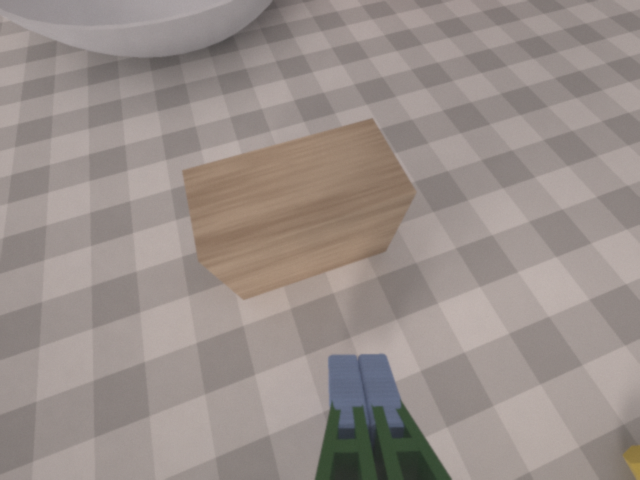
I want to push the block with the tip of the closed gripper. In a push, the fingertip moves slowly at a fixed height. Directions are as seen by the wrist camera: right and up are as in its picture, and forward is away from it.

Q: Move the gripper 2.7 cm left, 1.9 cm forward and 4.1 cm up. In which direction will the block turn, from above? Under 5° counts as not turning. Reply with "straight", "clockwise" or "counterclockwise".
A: clockwise

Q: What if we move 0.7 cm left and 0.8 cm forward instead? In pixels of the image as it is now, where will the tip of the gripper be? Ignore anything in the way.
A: [332, 362]
